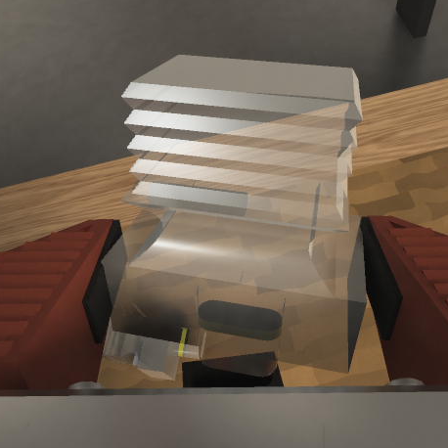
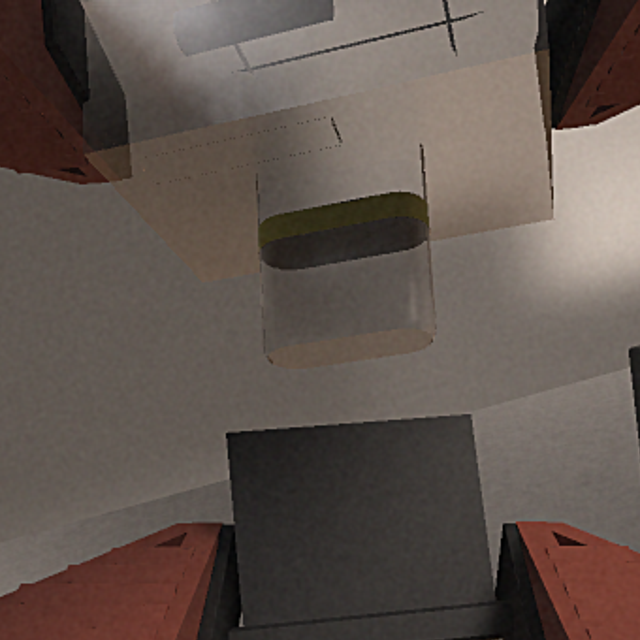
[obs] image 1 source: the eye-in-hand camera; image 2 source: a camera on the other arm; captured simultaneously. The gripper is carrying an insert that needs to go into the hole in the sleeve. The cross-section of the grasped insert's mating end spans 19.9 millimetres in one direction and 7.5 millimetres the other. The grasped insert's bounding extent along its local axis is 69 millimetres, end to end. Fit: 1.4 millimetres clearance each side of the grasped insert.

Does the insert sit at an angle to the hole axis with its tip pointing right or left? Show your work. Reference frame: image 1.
Tip at (237, 361)
50 mm back along its center line: (246, 179)
If it were straight, that would be at (232, 180)
The difference has a component of 14.2 px right
At about 5.32 px/mm, that's 14.2 / 5.32 = 2.7 mm
Its back end leans asin(2.7 / 50) = 3° that way, so its tip points left
=> left

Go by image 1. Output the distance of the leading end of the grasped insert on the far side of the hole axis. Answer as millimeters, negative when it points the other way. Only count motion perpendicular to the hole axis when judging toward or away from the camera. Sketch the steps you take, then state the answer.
Image 1: tip at (237, 361), hole at (231, 376)
Image 2: tip at (349, 349), hole at (344, 441)
Let g be the gap along the axis, d the offset away from image 1's camera, and s the offset to the right in image 1
s ≈ 1.6 mm
In image 1 it looks 3.7 mm out along the axis: 0.63 g + 0.78 d - 0.01 s = 3.7
In image 2 it looks 10.1 mm out along the axis: 0.96 g - 0.28 d = 10.1
Solving: g = 9.6 mm, d = -3.0 mm
=> -3.0

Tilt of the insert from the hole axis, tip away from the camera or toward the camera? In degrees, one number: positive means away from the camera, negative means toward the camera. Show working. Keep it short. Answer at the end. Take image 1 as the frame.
Tip at (237, 361)
50 mm back along its center line: (246, 179)
If it were straight, that would be at (232, 180)
The difference has a component of 1.0 px away from the camera
At about 2.35 px/mm, that's 1.0 / 2.35 = 0.4 mm
Its back end leans asin(0.4 / 50) = 0° that way
=> 0

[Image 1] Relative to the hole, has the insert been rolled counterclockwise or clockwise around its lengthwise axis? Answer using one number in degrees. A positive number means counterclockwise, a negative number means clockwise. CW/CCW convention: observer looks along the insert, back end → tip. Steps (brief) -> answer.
Across its tip, its midline runs from (201, 354) to (274, 367)
Matched to the hole, that would run from (200, 364) to (273, 357)
So it's rolled about 20° clockwise
=> -20

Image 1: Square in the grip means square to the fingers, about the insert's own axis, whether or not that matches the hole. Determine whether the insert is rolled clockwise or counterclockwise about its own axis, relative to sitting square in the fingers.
clockwise

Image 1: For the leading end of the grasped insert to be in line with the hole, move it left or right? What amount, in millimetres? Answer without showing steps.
1.6 mm left

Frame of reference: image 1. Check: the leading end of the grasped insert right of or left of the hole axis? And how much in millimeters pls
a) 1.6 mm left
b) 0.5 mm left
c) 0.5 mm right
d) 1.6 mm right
d
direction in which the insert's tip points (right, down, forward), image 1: [-0.03, 0.84, 0.55]
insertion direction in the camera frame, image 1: [0.02, 0.83, 0.56]
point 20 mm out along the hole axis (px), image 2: (326, 277)
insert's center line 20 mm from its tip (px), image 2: (339, 185)
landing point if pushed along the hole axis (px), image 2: (358, 432)
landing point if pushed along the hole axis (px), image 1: (238, 385)
